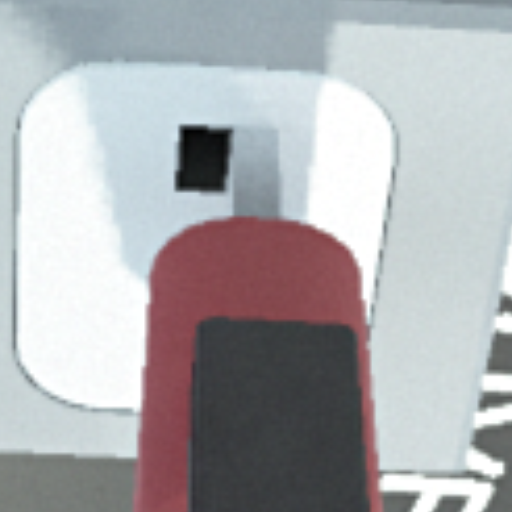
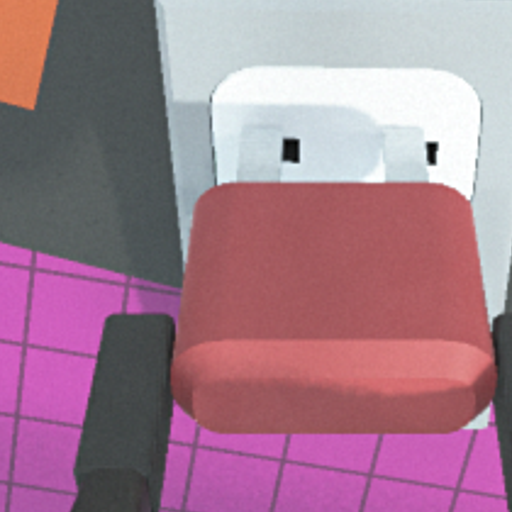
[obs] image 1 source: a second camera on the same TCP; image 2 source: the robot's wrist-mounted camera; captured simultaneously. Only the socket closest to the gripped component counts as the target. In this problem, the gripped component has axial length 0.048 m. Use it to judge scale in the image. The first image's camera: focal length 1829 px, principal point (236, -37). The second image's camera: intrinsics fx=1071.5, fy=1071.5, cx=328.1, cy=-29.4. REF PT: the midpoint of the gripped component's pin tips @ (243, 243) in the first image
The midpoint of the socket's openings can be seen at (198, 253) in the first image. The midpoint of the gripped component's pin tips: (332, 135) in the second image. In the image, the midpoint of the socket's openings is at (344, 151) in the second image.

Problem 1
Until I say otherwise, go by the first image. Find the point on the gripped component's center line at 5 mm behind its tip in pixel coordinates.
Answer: (243, 281)
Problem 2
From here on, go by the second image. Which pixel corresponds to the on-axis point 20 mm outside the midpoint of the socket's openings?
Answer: (342, 248)
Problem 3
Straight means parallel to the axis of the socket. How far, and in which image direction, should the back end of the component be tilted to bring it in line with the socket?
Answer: 2° to the left
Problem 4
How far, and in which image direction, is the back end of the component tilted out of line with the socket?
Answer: 2° to the right
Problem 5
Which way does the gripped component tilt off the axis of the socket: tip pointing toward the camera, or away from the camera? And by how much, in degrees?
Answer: 0°
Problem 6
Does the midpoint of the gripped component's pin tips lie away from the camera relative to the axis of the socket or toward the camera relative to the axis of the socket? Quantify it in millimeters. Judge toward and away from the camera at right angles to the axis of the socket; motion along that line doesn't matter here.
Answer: 4 mm toward
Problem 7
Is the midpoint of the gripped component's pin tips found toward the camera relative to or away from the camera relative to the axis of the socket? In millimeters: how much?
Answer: 4 mm toward
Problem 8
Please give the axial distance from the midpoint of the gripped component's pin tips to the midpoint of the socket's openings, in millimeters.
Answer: 1
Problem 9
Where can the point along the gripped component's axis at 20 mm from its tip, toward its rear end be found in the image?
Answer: (332, 232)
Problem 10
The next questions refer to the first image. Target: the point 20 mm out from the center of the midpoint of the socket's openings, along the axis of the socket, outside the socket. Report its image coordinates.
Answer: (195, 413)
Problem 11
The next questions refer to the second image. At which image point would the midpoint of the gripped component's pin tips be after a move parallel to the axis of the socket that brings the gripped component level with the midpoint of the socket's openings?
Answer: (332, 132)
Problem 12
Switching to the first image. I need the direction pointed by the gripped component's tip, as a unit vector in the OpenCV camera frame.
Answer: [0.00, -0.56, 0.83]
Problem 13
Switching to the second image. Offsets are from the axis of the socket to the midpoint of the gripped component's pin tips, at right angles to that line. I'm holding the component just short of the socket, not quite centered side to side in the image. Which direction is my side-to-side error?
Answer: Leftward.
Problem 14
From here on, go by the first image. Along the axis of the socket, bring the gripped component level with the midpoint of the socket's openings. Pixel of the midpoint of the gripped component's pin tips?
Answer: (243, 239)
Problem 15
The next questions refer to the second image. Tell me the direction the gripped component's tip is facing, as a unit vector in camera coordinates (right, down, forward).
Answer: [0.00, -0.56, 0.83]
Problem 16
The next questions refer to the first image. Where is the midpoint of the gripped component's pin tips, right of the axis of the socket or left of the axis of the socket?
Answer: right
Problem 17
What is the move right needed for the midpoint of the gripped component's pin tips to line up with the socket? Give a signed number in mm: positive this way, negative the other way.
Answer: -4
